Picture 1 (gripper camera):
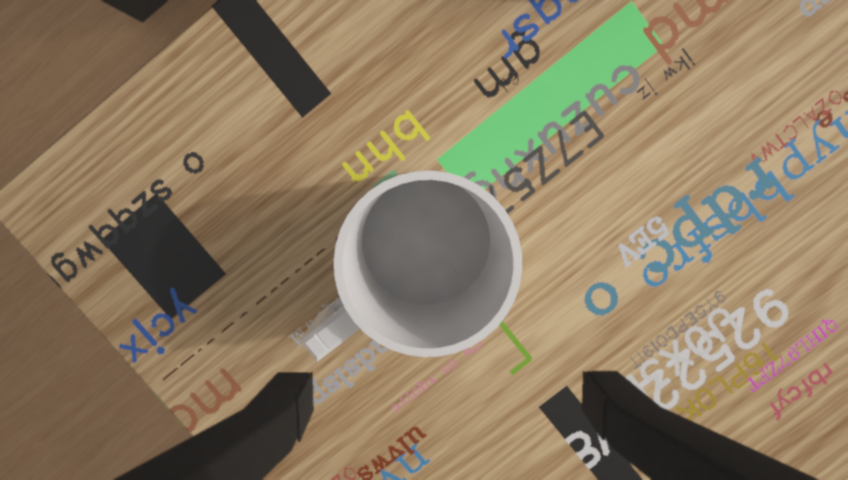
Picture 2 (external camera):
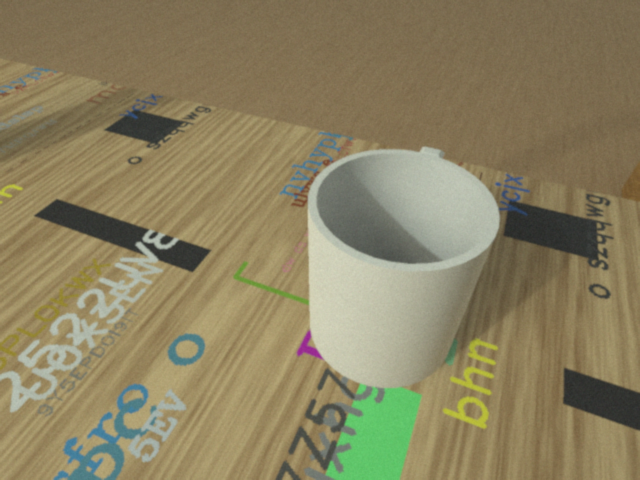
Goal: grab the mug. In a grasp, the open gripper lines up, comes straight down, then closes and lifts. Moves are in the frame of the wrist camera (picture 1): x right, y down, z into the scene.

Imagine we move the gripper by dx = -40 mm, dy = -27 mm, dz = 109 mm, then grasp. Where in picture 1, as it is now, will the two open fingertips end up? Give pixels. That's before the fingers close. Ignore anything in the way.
(269, 268) and (427, 268)

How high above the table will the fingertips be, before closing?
60 mm

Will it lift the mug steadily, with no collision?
Yes.

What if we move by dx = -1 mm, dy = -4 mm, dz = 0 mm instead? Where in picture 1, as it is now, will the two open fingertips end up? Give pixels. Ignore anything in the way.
(310, 377) and (579, 376)

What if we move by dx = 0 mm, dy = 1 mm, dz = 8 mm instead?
(318, 387) and (574, 386)

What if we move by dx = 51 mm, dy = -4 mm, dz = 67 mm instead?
(481, 334) and (669, 333)

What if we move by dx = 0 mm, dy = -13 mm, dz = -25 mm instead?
(292, 363) and (612, 361)

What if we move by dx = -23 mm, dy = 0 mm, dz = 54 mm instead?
(278, 352) and (477, 351)

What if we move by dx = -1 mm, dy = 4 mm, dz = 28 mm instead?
(328, 380) and (555, 379)

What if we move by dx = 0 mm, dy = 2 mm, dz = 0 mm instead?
(313, 398) and (581, 397)
